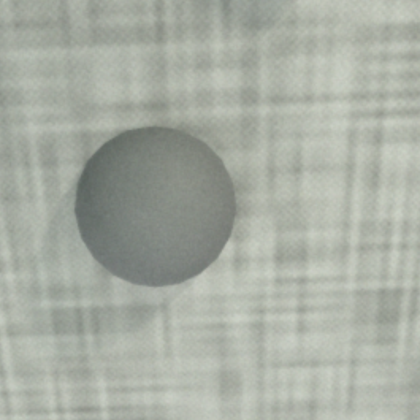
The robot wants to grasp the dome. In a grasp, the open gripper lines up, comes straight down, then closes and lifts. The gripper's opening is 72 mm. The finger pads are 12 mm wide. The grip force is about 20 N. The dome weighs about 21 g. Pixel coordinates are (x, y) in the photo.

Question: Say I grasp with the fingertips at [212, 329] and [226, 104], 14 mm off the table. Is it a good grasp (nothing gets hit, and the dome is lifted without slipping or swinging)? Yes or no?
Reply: No
